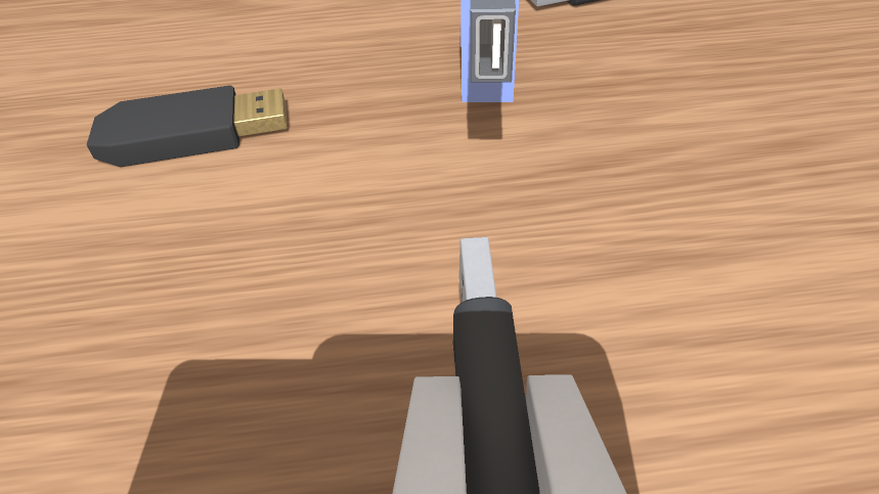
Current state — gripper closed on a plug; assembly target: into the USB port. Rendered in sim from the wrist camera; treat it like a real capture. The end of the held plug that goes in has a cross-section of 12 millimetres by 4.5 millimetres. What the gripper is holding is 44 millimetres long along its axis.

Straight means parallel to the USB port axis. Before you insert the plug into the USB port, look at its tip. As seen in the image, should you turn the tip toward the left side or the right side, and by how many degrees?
The right side, 6 degrees
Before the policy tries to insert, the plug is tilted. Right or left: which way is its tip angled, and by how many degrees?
Left, 6 degrees
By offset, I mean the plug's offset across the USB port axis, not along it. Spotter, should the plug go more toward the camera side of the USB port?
Yes
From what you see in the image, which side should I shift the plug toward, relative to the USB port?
The right
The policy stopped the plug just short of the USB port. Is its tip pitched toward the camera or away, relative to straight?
Its tip is pitched toward the camera.
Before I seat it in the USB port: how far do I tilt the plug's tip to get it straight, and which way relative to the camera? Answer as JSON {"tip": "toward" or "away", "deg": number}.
{"tip": "away", "deg": 8}
